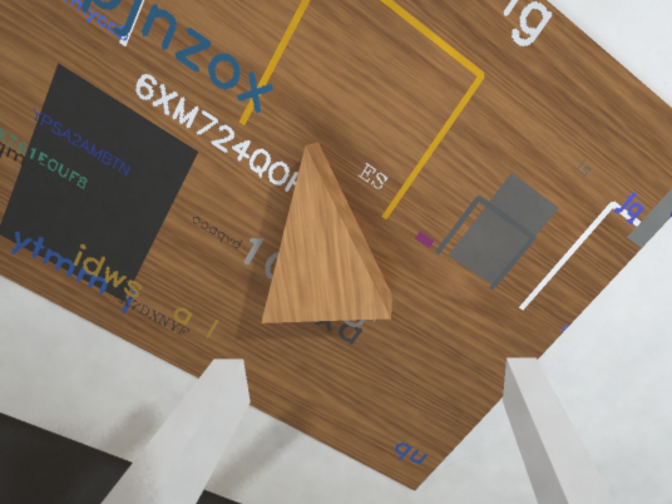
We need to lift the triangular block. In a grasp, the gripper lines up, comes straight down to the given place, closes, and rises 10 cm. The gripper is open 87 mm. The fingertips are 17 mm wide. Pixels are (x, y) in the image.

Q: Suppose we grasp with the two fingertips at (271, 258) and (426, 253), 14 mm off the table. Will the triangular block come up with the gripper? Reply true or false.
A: true
